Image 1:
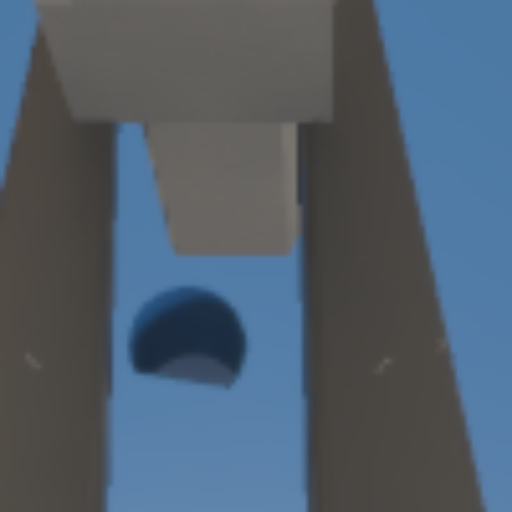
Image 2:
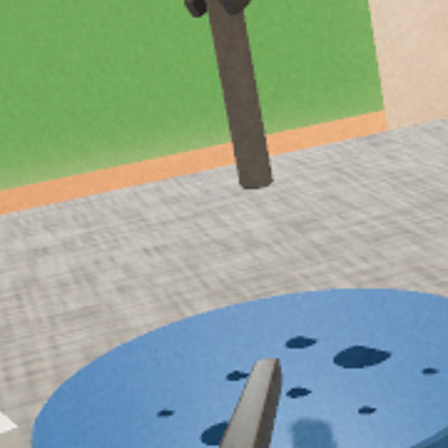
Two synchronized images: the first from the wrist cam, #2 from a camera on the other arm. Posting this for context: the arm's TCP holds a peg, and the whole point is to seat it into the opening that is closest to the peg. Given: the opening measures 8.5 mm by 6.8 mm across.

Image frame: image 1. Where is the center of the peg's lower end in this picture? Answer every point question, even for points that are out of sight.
[233, 220]

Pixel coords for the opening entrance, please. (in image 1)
[187, 344]

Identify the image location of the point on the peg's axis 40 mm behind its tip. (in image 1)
[211, 61]

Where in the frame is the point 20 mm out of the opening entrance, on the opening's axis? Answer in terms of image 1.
[182, 299]

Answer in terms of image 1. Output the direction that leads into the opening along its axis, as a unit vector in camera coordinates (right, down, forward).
[0.04, 0.31, 0.95]

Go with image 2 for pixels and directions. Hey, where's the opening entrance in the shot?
[301, 341]

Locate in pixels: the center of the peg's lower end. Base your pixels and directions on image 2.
[257, 185]

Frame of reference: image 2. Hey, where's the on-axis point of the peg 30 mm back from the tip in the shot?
[234, 59]

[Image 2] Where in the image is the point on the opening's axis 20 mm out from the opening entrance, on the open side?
[287, 267]

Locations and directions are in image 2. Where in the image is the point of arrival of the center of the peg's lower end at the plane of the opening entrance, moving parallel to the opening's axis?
[287, 342]

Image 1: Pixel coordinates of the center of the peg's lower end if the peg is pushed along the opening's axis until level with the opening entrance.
[235, 327]

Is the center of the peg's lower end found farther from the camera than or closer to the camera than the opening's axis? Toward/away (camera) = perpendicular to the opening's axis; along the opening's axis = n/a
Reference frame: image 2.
Farther

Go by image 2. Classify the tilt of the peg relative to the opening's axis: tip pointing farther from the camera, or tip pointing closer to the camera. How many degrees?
Farther, 1°

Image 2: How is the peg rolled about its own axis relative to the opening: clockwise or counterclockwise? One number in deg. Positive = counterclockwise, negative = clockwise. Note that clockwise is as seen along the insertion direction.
8

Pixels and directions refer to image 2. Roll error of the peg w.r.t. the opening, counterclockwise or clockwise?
Counterclockwise
